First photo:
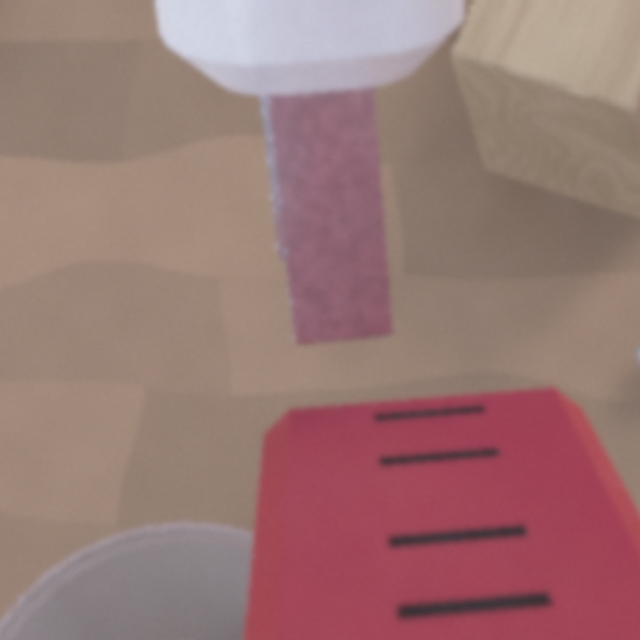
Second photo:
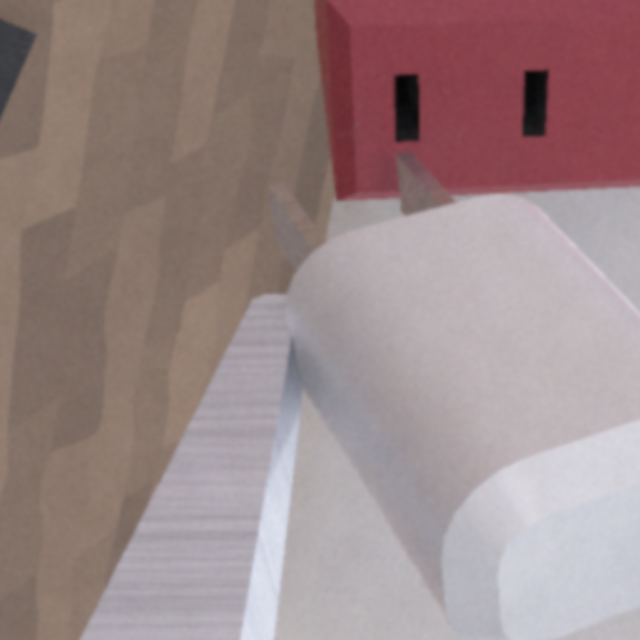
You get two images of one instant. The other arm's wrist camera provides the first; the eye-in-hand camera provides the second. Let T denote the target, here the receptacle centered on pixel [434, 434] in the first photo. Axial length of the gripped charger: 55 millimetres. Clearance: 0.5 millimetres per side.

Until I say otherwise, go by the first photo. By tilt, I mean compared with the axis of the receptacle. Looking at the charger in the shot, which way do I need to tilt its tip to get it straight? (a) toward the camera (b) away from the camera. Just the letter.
a
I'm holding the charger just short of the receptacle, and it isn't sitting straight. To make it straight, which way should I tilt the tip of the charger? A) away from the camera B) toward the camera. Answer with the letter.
B
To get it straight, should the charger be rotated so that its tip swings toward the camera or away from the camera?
Toward the camera
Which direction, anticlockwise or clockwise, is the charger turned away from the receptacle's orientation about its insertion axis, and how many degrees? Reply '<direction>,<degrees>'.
anticlockwise,4
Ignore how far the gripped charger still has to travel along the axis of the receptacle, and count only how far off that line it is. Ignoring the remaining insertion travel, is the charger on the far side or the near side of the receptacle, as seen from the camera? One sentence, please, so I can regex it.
It is on the far side.
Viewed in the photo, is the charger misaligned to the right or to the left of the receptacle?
Left
